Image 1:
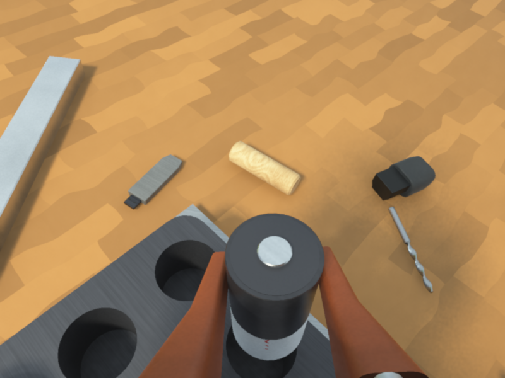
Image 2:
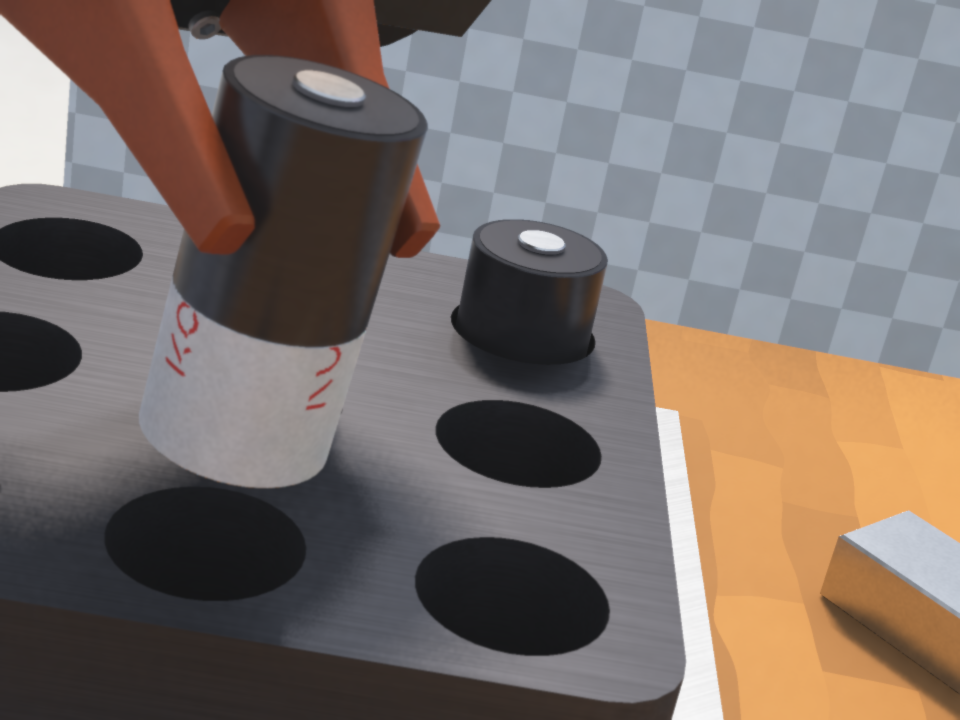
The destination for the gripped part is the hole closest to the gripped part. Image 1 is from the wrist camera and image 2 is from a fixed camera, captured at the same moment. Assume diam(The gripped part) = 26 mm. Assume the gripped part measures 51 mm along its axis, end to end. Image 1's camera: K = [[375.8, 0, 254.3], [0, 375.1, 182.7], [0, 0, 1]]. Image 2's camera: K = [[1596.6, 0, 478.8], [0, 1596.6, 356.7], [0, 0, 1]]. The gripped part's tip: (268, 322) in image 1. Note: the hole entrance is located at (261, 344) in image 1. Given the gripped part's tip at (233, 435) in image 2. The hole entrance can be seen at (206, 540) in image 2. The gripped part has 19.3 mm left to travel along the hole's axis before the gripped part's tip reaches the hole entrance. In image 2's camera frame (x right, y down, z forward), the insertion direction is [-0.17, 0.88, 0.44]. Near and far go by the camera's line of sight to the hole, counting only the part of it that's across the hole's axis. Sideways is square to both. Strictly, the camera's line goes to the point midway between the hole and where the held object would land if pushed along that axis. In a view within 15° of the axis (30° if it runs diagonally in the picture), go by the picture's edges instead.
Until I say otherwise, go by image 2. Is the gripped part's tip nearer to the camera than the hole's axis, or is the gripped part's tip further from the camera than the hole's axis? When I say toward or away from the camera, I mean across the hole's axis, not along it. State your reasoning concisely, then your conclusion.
Image 2: tip at (233, 435), hole at (206, 540)
Image 1: tip at (268, 322), hole at (261, 344)
Let g be the gap along the axis, d the offset away from image 2's camera, and s the offset to the right in image 2
s ≈ 2.0 mm
In image 2 it looks 14.5 mm out along the axis: 0.83 g + 0.56 d = 14.5
In image 1 it looks 7.7 mm out along the axis: 0.26 g - 0.96 d + 0.13 s = 7.7
Solving: g = 19.2 mm, d = -2.6 mm
Answer: Nearer

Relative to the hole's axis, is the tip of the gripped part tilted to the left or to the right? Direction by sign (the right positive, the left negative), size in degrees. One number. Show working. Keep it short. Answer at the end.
Tip at (233, 435)
50 mm back along its center line: (327, 94)
If it were straight, that would be at (277, 84)
The difference has a component of 51.1 px to the right
At about 8.23 px/mm, that's 51.1 / 8.23 = 6.2 mm
Its back end leans asin(6.2 / 50) = 7° that way, so its tip points to the left
Answer: -7

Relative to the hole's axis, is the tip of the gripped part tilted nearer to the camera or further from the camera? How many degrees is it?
0 deg

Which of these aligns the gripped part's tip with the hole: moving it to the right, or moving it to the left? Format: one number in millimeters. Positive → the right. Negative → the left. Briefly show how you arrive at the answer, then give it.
Tip at (233, 435), hole at (206, 540)
Gap along the axis ≈ 19.3 mm
Pushed straight in, it lands at (219, 552)
Its miss has a component of 14.0 px to the right
Scale that way ≈ 7.13 px/mm
Offset = 14.0 / 7.13 = 2.0 mm
Answer: -2.0
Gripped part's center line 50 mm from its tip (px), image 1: (274, 252)
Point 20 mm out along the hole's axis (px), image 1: (268, 331)
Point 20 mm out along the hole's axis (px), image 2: (221, 419)
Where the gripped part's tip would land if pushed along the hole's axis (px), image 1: (261, 336)

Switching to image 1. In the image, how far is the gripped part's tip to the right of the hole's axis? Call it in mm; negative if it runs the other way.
-1.5

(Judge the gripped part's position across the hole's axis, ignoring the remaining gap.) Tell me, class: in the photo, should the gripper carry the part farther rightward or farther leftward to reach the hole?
It should carry it farther rightward.
